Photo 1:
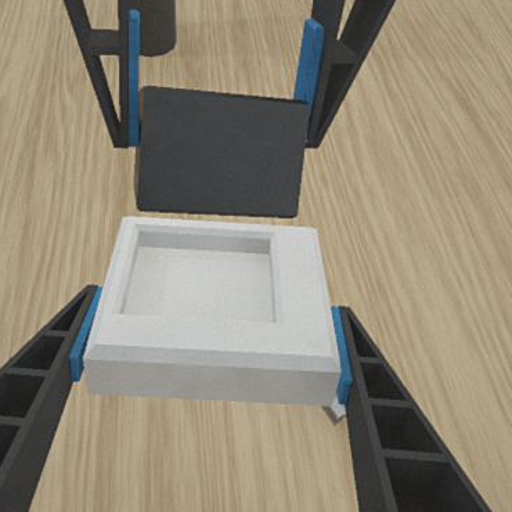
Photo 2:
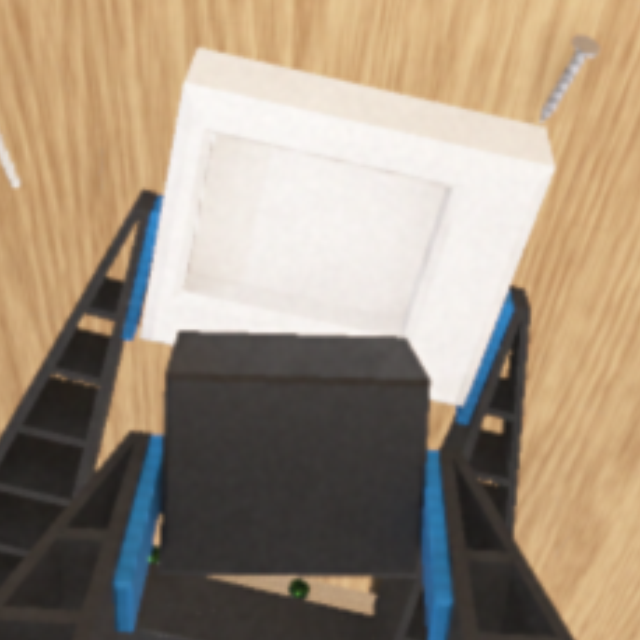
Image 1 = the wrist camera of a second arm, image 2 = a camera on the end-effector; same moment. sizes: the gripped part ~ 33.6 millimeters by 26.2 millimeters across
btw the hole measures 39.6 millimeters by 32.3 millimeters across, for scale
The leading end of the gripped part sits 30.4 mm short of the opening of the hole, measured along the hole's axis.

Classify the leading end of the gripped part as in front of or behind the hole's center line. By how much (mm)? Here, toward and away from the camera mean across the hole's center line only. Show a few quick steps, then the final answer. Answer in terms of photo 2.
Photo 2: leading end at (289, 418), hole at (312, 246)
Photo 1: leading end at (209, 203), hole at (202, 269)
Let g be the gap along the axis, d the offset away from photo 2's camera, and s the offset to the right in photo 2
s ≈ -0.1 mm
In photo 2 it looks 25.7 mm out along the axis: 0.56 g + 0.83 d = 25.7
In photo 1 it looks 14.8 mm out along the axis: 0.72 g - 0.69 d + 0.06 s = 14.8
Solving: g = 30.5 mm, d = 10.4 mm
Answer: Behind, 10.4 mm
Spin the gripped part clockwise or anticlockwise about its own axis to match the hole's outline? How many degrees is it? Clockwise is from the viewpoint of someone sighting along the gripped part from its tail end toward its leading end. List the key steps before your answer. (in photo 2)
Across its leading end, its midline runs from (180, 416) to (395, 420)
Matched to the hole, that would run from (183, 397) to (393, 438)
So it's rolled about 10° anticlockwise
Answer: Clockwise, 10°
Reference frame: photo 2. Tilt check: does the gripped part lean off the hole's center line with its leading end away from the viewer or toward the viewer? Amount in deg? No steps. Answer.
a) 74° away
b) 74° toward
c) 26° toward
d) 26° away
d
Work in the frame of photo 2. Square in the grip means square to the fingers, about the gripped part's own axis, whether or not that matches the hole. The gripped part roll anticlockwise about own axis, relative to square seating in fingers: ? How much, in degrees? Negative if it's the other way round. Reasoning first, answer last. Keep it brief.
Across its leading end, its midline runs from (180, 416) to (395, 420)
Square in the fingers, that would run from (181, 414) to (395, 422)
So it's rolled about 1° anticlockwise
Answer: 1
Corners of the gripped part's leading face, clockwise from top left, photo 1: (136, 189), (263, 196), (292, 218), (140, 211)
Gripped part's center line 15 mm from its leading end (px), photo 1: (214, 137)
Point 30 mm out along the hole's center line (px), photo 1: (206, 179)
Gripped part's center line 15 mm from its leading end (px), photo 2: (292, 452)
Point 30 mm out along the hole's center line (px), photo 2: (296, 363)
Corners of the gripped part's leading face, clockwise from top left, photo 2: (183, 334), (399, 340), (391, 500), (178, 496)
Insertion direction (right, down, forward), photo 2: [0.06, -0.51, 0.86]
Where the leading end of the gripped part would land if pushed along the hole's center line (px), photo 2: (305, 295)
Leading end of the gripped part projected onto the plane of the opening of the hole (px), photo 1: (203, 297)
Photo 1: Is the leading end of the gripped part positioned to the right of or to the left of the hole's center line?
Right
